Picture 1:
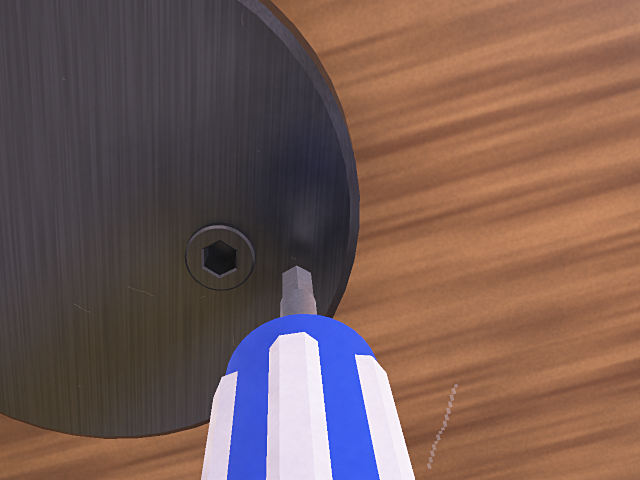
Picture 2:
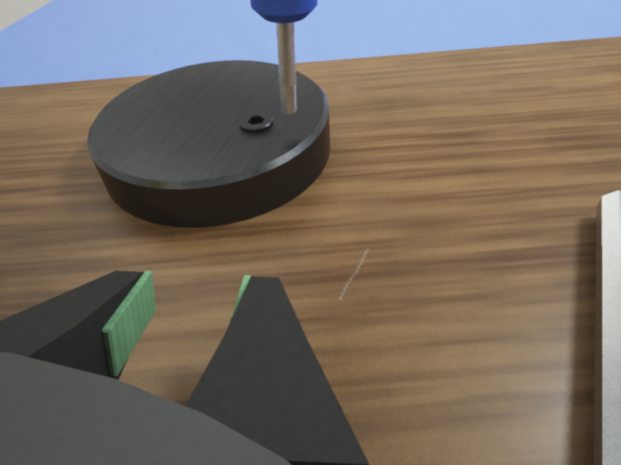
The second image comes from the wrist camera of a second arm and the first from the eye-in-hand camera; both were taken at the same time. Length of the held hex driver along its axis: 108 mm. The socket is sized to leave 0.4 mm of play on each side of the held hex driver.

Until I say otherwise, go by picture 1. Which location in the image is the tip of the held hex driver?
(296, 280)

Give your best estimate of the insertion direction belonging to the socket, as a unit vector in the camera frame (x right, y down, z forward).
[0.00, -0.34, 0.94]

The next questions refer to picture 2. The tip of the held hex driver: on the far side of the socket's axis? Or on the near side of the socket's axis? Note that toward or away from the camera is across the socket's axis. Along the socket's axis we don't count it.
Near side

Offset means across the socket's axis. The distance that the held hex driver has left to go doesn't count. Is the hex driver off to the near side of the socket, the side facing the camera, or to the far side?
near

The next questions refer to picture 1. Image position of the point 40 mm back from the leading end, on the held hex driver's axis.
(304, 412)

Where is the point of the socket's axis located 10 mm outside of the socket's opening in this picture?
(212, 282)

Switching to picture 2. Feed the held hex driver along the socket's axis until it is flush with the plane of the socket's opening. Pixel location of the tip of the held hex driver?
(290, 124)

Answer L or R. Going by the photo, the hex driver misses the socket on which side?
R

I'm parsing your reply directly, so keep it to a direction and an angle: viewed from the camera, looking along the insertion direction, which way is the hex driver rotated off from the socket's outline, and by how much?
counterclockwise 3°

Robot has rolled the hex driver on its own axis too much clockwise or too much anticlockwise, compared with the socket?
anticlockwise

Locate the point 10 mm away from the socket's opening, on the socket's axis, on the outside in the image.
(251, 93)

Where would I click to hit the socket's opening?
(255, 119)

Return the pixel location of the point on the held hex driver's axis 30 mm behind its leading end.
(284, 17)

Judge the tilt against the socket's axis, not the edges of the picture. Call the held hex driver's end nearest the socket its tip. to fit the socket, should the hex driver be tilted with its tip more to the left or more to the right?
right

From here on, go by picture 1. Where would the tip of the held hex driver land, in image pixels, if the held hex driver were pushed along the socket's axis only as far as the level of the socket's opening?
(297, 268)

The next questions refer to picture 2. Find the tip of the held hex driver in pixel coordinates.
(289, 111)

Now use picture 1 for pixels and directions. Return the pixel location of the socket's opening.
(219, 259)
